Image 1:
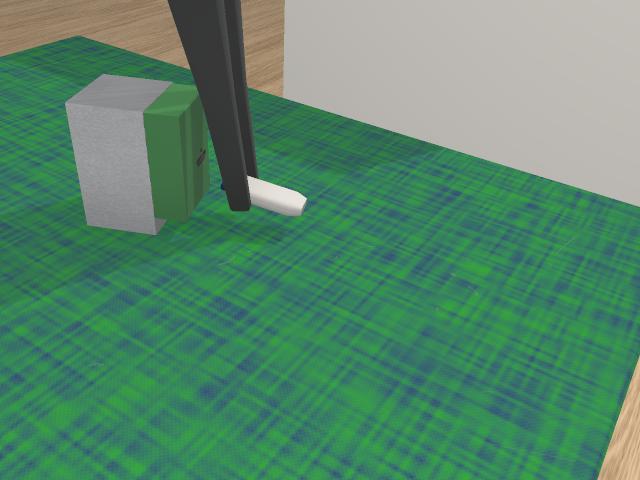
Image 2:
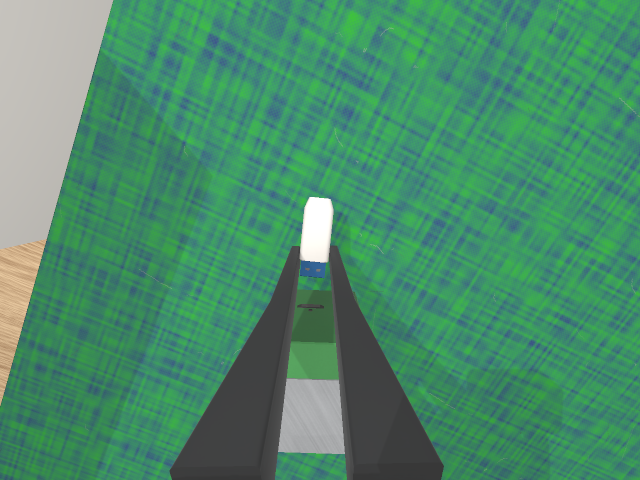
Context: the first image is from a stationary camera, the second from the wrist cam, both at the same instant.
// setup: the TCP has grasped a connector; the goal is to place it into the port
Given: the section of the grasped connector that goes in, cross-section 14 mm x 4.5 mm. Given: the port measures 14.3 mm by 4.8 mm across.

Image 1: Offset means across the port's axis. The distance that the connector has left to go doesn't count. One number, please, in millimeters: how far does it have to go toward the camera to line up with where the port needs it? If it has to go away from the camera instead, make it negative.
+5.9 mm

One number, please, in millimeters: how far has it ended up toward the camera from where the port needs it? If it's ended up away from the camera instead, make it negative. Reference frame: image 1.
-5.9 mm
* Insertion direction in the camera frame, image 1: [-0.98, -0.14, 0.12]

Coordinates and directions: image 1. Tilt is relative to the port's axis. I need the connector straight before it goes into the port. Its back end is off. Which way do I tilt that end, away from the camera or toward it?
Toward the camera.

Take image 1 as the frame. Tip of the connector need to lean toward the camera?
No
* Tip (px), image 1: x=225, y=181
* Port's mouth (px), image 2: x=310, y=306
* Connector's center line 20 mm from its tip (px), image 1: x=260, y=193

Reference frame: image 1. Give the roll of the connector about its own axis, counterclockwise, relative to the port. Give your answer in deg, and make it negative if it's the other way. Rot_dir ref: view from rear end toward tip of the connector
+0.4

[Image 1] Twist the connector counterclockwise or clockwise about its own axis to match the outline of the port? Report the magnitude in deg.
0.4° clockwise
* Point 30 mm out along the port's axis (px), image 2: x=312, y=251

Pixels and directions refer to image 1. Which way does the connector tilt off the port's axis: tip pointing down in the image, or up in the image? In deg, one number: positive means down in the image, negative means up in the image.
-10.4

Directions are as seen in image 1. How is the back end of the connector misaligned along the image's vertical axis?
Tilted down
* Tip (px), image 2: x=312, y=276
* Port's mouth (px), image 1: x=201, y=158
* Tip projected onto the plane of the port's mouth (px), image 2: x=311, y=297
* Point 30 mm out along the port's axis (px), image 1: x=256, y=165
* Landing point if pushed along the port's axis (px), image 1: x=202, y=178
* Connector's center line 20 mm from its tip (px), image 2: x=315, y=241

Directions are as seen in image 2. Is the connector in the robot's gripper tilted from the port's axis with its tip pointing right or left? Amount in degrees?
3.8° left
